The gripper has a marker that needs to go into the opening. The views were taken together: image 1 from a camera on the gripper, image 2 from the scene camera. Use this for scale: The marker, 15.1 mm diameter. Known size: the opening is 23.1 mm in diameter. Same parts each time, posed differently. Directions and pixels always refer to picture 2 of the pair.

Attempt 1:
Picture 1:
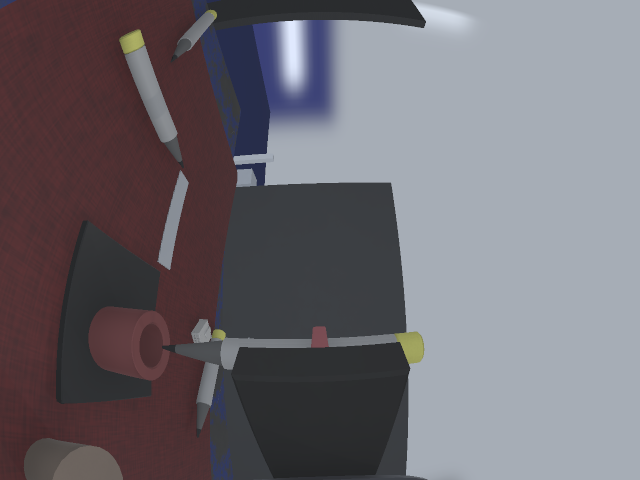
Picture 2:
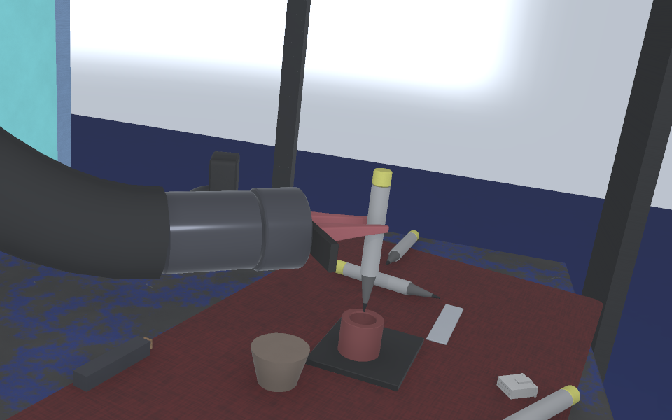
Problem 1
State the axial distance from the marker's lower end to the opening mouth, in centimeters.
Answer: 0.61 cm

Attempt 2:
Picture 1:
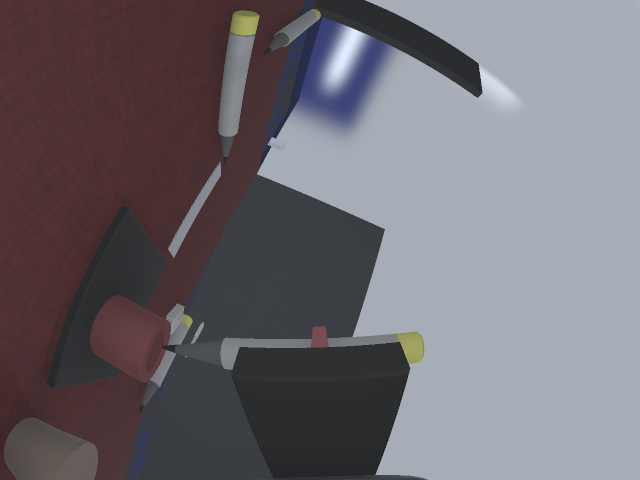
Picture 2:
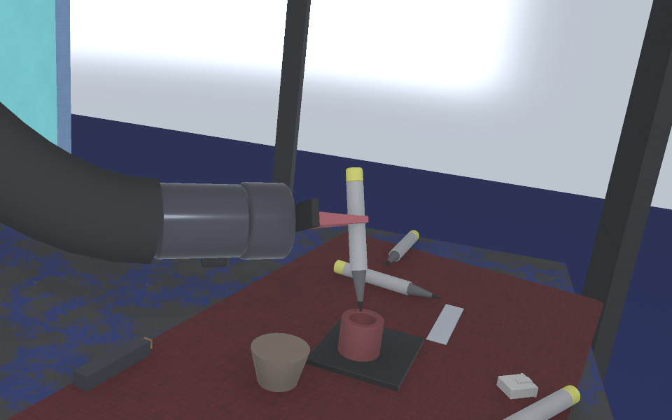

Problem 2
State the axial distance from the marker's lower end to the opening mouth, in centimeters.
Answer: 0.31 cm

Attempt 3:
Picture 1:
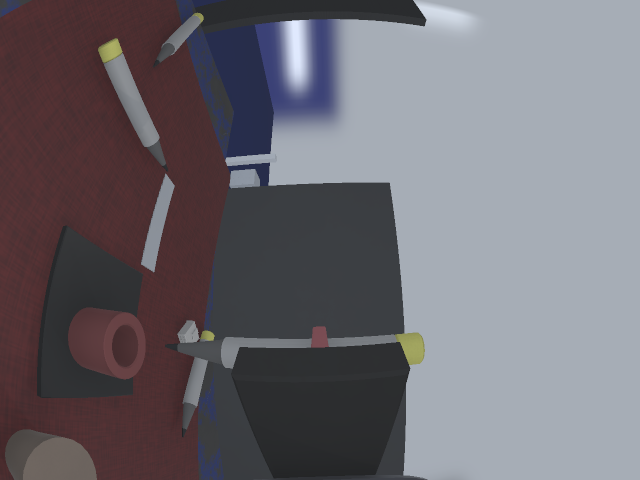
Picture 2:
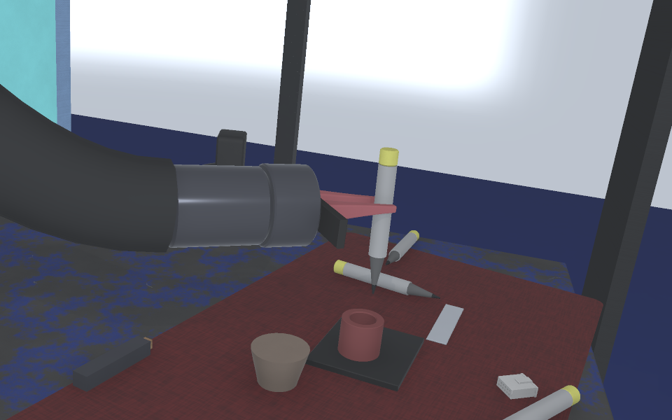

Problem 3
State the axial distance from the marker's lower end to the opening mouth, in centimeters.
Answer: 2.30 cm
